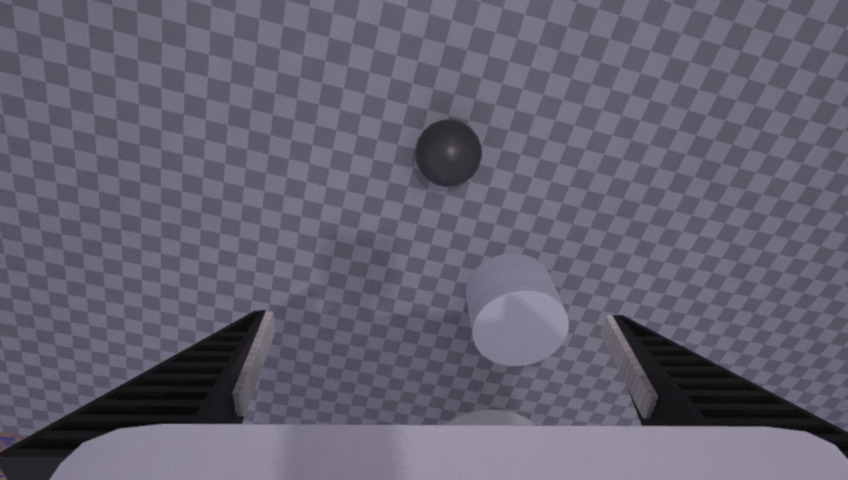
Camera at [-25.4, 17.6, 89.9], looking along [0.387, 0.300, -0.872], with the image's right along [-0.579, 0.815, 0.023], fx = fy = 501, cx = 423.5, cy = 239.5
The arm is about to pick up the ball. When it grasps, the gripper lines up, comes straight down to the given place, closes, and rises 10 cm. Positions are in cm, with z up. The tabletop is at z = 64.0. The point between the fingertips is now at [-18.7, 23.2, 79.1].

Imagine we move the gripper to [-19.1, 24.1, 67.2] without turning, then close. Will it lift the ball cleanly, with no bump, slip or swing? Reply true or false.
false

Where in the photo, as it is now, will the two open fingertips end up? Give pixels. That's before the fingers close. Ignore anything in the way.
[353, 167] and [539, 171]
